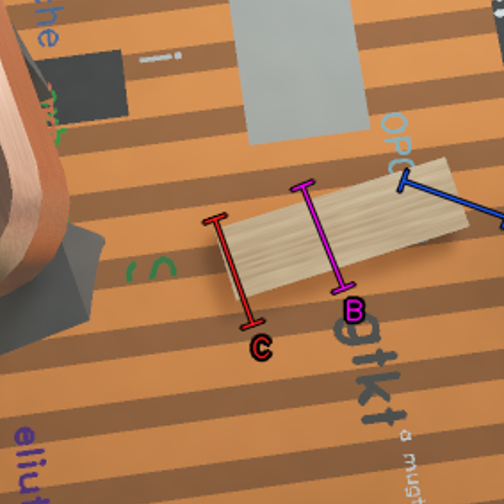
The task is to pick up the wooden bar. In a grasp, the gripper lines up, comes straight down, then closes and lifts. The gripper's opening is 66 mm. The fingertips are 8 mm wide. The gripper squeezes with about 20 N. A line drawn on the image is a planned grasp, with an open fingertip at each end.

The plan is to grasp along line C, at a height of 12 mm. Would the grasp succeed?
Yes
